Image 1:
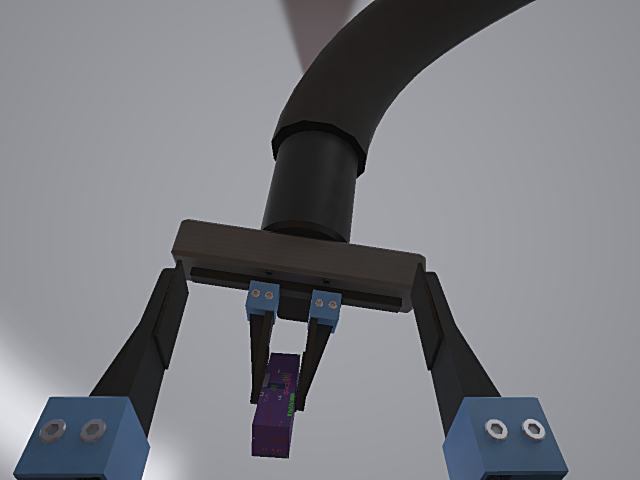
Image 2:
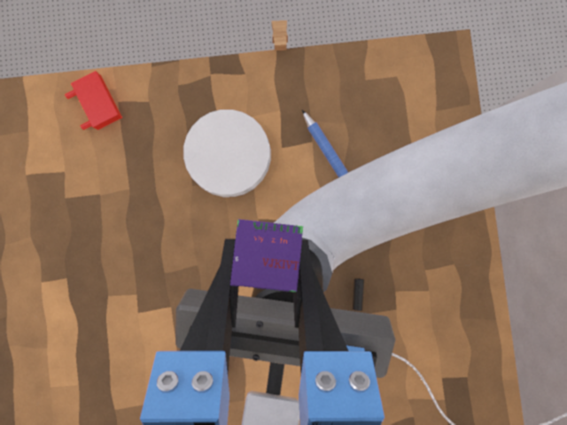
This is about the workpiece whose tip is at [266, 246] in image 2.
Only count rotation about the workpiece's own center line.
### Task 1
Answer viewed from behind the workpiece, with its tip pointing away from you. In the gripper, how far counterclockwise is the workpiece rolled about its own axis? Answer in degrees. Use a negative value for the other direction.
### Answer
-5.3
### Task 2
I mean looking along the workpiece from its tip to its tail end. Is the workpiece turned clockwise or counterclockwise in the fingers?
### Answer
Counterclockwise
